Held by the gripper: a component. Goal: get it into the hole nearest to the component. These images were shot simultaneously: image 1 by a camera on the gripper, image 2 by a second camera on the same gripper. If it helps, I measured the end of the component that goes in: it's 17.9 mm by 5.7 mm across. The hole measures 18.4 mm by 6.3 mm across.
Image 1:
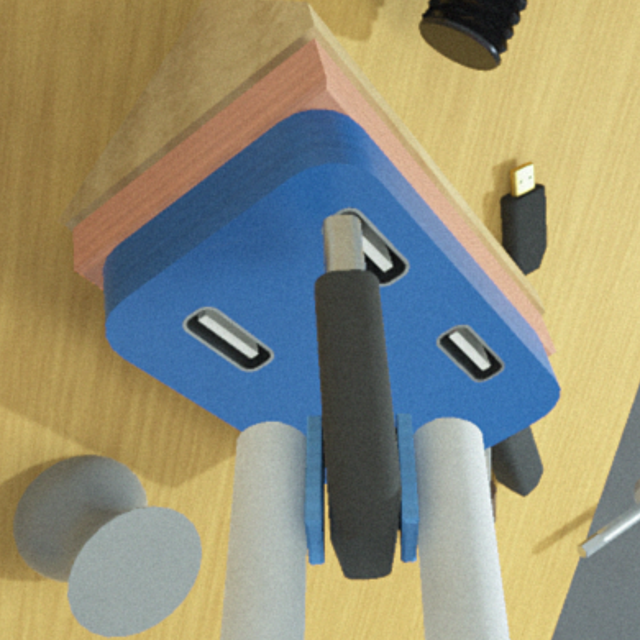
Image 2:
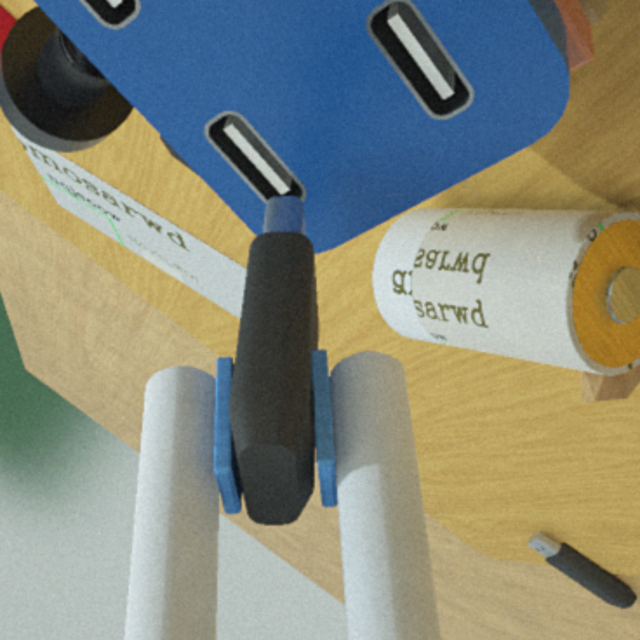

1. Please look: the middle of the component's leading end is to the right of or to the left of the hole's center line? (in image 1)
Left
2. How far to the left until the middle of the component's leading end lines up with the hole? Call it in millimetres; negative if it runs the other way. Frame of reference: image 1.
-4.2
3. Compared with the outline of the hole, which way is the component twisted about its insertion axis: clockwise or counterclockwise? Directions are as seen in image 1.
It's twisted clockwise.
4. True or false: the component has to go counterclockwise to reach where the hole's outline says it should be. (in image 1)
True.
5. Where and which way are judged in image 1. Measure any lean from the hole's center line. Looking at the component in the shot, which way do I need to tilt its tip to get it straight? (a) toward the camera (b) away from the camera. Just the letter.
b
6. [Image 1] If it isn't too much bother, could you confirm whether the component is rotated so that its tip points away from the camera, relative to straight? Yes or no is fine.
No
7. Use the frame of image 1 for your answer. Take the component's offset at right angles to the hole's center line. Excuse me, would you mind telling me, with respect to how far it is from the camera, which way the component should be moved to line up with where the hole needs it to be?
Farther from the camera
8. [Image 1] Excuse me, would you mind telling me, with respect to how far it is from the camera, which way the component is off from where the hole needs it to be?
Too near the camera
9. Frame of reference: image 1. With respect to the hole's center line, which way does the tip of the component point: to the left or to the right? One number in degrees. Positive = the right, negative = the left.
8
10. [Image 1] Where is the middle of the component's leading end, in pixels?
(341, 256)
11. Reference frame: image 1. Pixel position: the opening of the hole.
(366, 249)
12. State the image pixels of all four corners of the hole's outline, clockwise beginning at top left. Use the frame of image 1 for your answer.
(319, 228), (350, 206), (410, 268), (381, 287)
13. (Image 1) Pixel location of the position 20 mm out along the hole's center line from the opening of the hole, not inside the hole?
(392, 334)
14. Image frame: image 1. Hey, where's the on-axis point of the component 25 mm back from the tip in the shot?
(353, 390)
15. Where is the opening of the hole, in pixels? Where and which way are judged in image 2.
(256, 163)
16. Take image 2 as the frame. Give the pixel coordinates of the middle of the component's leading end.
(288, 246)
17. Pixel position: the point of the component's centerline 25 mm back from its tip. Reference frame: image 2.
(280, 346)
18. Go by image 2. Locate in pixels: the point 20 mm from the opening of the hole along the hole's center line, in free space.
(232, 242)
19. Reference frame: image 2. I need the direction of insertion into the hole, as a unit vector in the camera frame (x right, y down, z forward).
[0.15, -0.74, 0.66]
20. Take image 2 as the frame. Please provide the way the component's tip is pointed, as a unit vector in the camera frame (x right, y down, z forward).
[0.04, -0.67, 0.74]
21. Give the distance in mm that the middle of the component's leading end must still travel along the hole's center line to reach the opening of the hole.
9.9 mm
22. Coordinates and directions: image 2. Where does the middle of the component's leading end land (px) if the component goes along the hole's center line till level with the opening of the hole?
(297, 207)
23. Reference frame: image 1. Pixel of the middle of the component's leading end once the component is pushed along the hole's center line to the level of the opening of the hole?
(330, 214)
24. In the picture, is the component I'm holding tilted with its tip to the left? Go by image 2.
Yes
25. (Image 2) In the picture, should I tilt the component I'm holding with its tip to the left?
No
